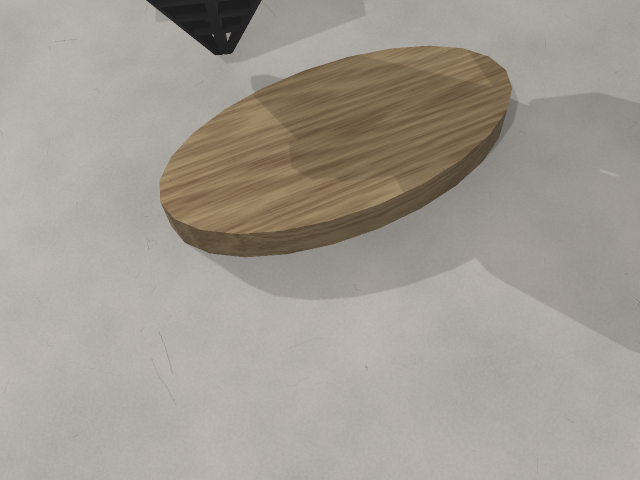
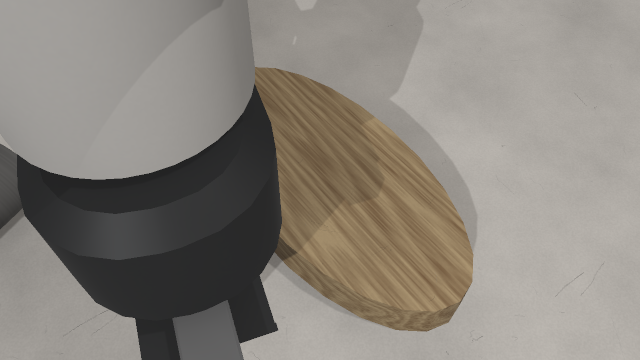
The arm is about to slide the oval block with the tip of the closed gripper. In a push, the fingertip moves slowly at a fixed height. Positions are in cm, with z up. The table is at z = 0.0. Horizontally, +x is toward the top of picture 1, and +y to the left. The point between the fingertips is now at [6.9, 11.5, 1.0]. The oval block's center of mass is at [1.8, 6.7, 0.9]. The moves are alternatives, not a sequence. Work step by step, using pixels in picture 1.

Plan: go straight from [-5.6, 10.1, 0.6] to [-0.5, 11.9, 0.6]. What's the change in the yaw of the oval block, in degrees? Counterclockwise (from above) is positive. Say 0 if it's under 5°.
Center of mass: [340, 147]
Path: [244, 335] to [201, 207]
Looking along the push, its line passes 5.7 cm left of the center of mass.
Pushing on the left turns it clockwise.
Answer: -16

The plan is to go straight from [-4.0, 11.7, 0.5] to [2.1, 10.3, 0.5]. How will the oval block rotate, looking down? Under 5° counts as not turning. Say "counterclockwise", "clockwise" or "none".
Center of mass: [340, 147]
Path: [201, 293] to [248, 150]
Looking along the push, its line passes 3.5 cm left of the center of mass.
Pushing on the left turns it clockwise.
Answer: clockwise
